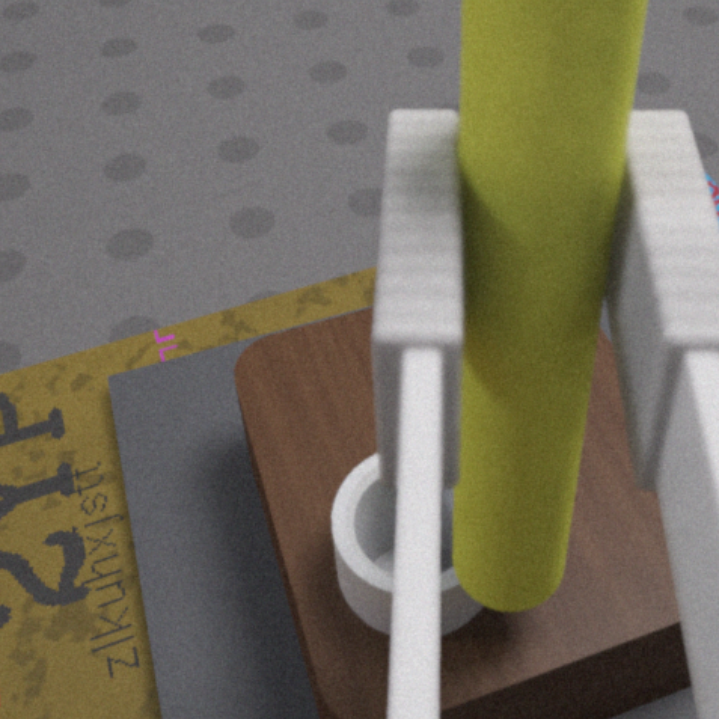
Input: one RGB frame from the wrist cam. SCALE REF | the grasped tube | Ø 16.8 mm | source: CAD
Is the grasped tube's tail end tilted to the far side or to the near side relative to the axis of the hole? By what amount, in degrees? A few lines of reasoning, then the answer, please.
If it were straight, the grasped tube would be seen about 30° from end-on
It's seen about 30° from end-on
Its tail end leans 30 - 30 = 0°
Answer: 0°

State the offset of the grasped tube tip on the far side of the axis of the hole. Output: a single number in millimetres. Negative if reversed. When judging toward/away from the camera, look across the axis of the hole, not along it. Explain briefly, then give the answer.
Leading end at [508, 558], hole at [415, 515]
Gap along the axis ≈ 1.3 mm
Pushed straight in, it lands at [507, 562]
Its miss has a component of 43.2 px to the near side
Scale that way ≈ 5.89 px/mm
Offset = 43.2 / 5.89 = 7.3 mm
Answer: -7.3

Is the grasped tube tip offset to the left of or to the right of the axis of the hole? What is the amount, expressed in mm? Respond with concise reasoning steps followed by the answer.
Leading end at [508, 558], hole at [415, 515]
Gap along the axis ≈ 1.3 mm
Pushed straight in, it lands at [507, 562]
Its miss has a component of 93.4 px right
Scale that way ≈ 6.49 px/mm
Offset = 93.4 / 6.49 = 14.4 mm
Answer: Right, 14.4 mm

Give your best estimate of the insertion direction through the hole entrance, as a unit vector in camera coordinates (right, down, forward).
[0.01, 0.77, 0.64]

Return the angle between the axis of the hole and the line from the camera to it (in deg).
32°

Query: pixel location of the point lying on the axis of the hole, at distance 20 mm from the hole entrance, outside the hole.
[413, 438]

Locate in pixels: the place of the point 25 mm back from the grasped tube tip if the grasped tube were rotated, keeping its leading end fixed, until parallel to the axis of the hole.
[516, 460]
